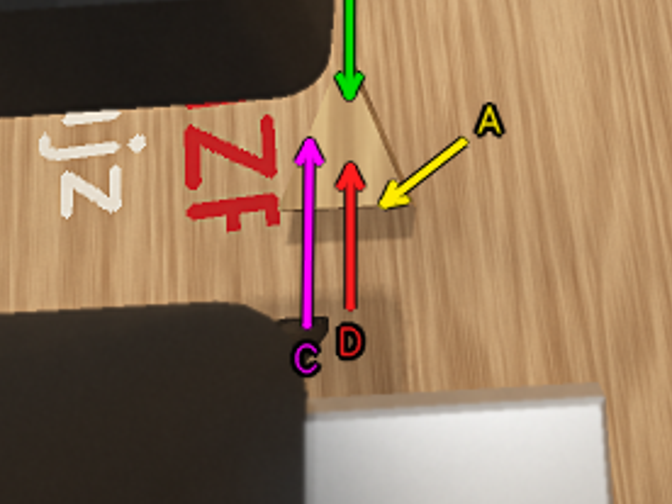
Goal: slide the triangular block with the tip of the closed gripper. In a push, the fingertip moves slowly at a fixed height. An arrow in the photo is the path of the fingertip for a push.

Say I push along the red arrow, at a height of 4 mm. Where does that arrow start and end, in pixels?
From (350, 307) to (350, 167)

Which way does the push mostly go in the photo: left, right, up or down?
up

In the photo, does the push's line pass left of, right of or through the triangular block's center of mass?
Through it

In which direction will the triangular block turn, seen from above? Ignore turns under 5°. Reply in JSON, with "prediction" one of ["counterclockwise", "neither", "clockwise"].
{"prediction": "neither"}
